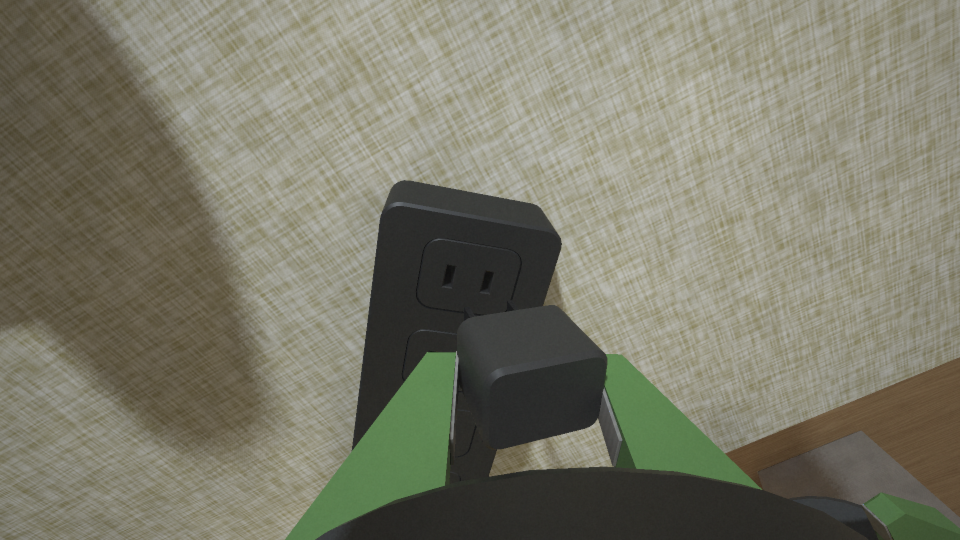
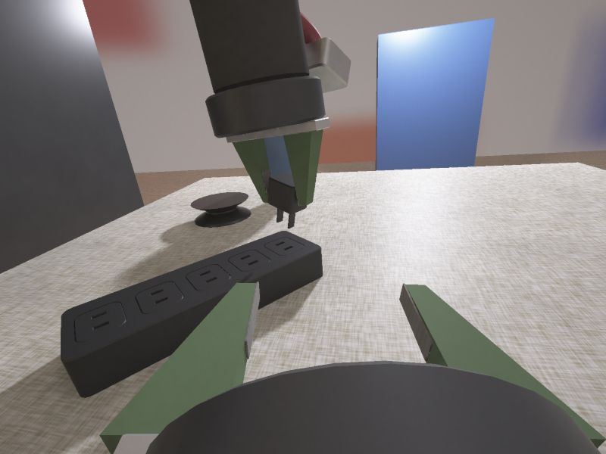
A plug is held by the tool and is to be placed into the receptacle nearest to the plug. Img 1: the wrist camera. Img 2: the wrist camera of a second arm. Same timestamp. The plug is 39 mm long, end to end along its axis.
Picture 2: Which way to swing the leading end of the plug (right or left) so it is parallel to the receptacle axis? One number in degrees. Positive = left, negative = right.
-10
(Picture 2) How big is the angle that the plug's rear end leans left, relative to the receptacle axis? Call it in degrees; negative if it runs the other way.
-10
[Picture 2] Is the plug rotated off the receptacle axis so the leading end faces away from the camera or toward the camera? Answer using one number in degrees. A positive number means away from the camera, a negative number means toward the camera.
+8
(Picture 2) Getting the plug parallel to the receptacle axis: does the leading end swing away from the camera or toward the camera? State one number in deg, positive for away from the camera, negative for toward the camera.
-8
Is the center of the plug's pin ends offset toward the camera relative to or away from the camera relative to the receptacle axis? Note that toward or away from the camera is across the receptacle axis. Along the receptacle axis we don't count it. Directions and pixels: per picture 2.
toward
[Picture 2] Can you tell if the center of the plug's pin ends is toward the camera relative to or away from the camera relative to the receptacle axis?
toward
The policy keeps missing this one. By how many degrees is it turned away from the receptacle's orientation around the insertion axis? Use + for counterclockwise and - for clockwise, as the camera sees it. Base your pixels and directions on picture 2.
12°
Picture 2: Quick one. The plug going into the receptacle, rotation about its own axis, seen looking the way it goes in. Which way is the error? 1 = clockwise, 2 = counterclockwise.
2
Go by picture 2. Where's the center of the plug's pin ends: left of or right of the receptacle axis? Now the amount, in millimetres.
3 mm right
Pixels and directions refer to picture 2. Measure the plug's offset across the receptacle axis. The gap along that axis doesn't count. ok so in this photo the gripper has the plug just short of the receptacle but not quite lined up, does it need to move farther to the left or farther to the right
farther to the left
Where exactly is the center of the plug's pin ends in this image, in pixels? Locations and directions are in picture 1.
(487,312)
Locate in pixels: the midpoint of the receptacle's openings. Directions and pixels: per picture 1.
(468,279)
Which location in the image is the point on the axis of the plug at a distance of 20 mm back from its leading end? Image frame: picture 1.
(513,351)
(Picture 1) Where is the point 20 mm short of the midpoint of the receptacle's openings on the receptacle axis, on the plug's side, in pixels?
(472,311)
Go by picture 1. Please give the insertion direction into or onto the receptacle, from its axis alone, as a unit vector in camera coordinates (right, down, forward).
[-0.08, -0.44, 0.89]
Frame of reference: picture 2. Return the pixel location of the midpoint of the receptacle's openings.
(284,245)
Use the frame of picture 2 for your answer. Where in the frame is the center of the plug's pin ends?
(285,224)
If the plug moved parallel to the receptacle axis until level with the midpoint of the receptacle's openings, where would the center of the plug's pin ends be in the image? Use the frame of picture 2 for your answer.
(287,247)
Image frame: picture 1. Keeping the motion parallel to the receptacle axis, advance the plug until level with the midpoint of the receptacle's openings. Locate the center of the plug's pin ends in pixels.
(481,279)
